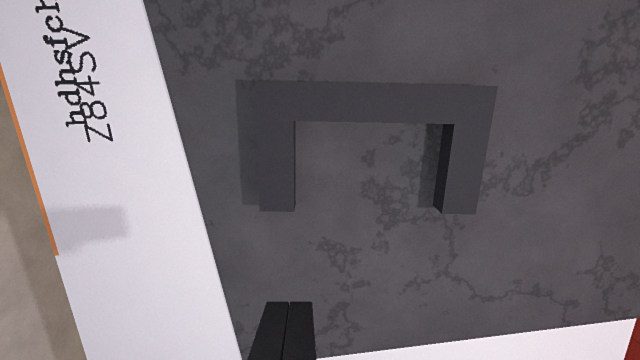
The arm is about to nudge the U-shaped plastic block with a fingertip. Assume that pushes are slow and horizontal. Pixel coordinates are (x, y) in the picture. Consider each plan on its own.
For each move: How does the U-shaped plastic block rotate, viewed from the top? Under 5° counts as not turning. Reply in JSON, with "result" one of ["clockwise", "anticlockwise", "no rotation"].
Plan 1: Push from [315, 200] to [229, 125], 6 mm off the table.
{"result": "clockwise"}
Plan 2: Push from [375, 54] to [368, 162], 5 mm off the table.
{"result": "no rotation"}
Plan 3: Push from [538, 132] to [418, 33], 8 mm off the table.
{"result": "anticlockwise"}
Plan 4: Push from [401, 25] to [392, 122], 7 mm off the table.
{"result": "clockwise"}
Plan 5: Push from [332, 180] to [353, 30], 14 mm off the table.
{"result": "clockwise"}
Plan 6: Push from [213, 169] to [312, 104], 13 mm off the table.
{"result": "clockwise"}
